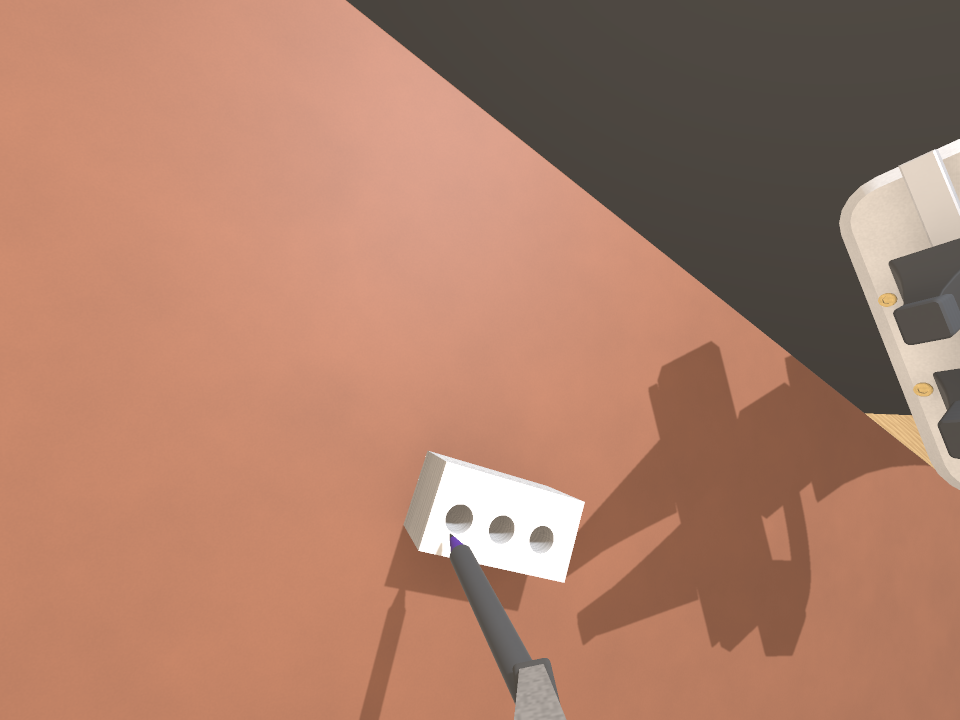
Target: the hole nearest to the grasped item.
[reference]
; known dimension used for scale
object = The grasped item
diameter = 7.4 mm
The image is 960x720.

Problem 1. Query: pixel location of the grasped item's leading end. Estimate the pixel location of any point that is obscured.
[450, 534]
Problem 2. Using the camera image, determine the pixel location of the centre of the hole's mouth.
[459, 519]
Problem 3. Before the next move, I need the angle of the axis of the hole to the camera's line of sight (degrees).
23
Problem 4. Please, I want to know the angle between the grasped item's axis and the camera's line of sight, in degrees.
32
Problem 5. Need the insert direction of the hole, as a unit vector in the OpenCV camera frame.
[-0.34, 0.07, 0.94]
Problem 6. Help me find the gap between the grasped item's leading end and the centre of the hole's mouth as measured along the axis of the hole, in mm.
6.4
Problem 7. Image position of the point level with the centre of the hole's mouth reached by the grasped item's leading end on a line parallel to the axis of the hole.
[445, 529]
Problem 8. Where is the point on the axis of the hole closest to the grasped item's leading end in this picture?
[464, 524]
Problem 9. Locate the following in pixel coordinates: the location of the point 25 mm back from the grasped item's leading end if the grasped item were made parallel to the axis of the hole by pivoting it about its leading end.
[473, 561]
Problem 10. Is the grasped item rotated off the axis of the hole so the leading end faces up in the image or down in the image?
Up
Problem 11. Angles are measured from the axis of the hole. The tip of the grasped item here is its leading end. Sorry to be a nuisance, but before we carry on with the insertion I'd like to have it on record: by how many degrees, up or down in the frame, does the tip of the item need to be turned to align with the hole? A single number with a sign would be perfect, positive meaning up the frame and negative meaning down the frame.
-11°
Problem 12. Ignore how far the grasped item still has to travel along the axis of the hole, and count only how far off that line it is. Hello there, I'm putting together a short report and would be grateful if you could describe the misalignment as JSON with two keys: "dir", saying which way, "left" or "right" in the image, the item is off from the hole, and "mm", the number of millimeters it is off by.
{"dir": "left", "mm": 5.3}
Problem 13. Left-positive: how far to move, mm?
-5.3 mm
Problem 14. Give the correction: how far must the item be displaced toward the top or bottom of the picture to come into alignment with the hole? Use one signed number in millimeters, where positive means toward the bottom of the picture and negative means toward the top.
-3.1 mm
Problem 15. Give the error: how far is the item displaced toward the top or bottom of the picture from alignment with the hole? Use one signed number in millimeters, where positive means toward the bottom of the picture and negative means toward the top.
+3.1 mm
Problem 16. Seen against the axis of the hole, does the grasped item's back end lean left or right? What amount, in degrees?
1° left
